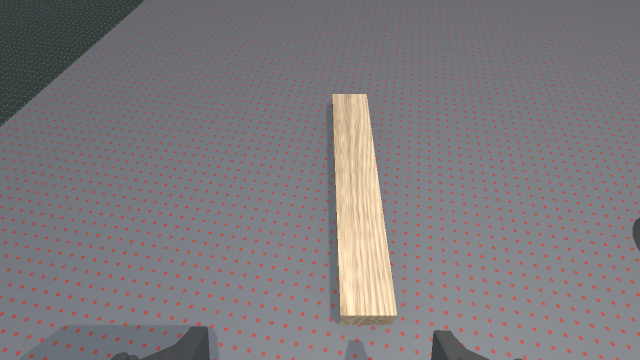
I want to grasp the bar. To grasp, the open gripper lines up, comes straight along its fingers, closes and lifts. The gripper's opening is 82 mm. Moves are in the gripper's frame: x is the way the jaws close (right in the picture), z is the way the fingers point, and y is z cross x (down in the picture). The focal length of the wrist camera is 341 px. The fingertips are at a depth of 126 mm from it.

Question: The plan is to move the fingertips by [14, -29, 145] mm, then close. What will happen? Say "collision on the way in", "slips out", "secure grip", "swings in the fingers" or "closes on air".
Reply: secure grip

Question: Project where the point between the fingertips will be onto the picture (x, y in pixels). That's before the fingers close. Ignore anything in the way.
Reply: [340, 187]

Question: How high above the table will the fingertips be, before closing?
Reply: 12 mm

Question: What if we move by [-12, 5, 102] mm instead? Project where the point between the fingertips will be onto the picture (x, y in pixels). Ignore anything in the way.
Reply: [303, 250]

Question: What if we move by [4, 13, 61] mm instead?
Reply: [328, 294]

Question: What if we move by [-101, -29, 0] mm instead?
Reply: [37, 272]

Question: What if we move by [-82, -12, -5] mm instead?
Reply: [86, 324]
